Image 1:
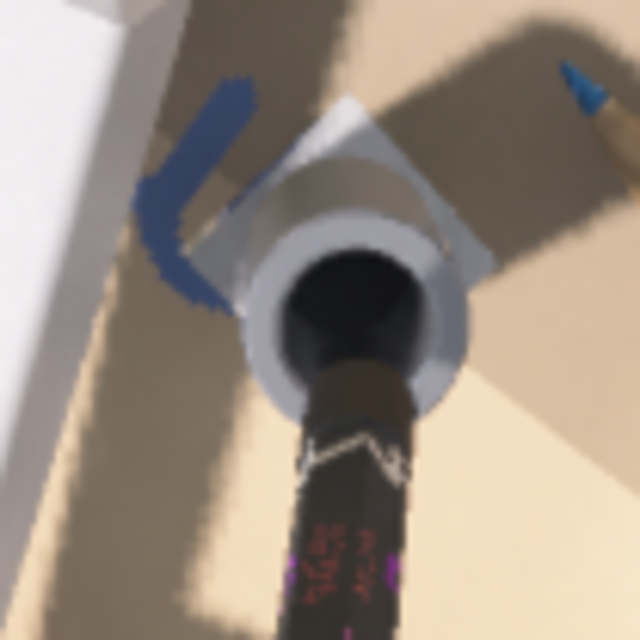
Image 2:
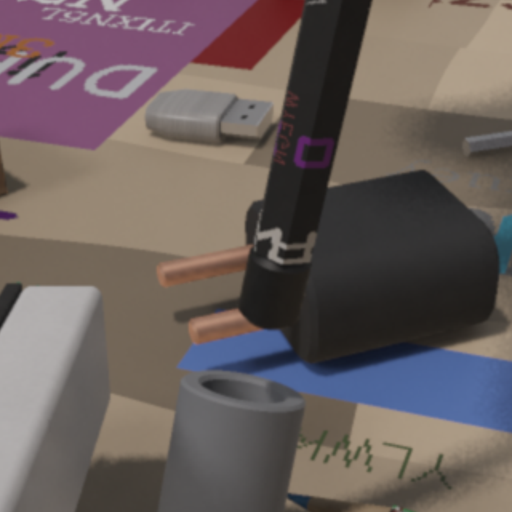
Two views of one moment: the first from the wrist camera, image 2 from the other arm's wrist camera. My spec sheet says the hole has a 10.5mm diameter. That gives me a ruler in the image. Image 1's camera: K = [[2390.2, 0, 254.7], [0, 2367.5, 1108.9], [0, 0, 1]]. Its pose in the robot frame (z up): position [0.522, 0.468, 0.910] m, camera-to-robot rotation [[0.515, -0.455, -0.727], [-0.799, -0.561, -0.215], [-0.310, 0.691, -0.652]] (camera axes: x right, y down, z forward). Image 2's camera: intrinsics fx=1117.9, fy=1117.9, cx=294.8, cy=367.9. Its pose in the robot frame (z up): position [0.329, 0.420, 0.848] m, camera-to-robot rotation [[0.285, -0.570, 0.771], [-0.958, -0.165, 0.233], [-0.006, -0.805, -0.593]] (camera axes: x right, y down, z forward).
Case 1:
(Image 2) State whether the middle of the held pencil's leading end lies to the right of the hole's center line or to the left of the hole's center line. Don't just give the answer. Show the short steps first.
Leading end at x=266, y=318, hole at x=244, y=388
Gap along the axis ≈ 9.6 mm
Pushed straight in, it lands at x=252, y=395
Its miss has a component of 9.2 px to the right
Scale that way ≈ 8.26 px/mm
Offset = 9.2 / 8.26 = 1.1 mm
Answer: right
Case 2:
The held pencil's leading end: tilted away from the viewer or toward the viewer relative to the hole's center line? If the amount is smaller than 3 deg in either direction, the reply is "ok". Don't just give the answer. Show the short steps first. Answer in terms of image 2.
If it were straight, the held pencil would be seen about 79° from end-on
It's seen about 61° from end-on
Its tail end leans 79 - 61 = 18° toward the viewer, so its leading end points away from the viewer
Answer: away
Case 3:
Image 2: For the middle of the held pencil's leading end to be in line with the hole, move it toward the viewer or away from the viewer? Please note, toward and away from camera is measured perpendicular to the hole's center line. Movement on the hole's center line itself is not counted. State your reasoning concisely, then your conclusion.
Leading end at x=266, y=318, hole at x=244, y=388
Gap along the axis ≈ 9.6 mm
Pushed straight in, it lands at x=252, y=395
Its miss has a component of 5.9 px toward the viewer
Scale that way ≈ 2.09 px/mm
Offset = 5.9 / 2.09 = 2.8 mm
Answer: away
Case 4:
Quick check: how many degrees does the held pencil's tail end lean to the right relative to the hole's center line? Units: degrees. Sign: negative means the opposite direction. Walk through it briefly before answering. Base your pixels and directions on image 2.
Leading end at x=266, y=318
30 mm back along its center line: x=322, y=72
If it were straight, that would be at x=316, y=60
The difference has a component of 7.3 px to the right
At about 9.25 px/mm, that's 7.3 / 9.25 = 0.8 mm
Its tail end leans asin(0.8 / 30) = 2° that way, so its leading end points to the left
Answer: +2
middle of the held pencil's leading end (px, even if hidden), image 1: x=361, y=403
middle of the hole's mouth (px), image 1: x=357, y=328
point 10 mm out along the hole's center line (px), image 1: x=363, y=357
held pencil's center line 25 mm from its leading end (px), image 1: x=337, y=617
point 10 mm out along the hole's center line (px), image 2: x=259, y=309
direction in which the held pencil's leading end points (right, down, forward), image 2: [-0.21, 0.84, 0.51]
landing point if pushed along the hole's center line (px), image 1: x=356, y=374
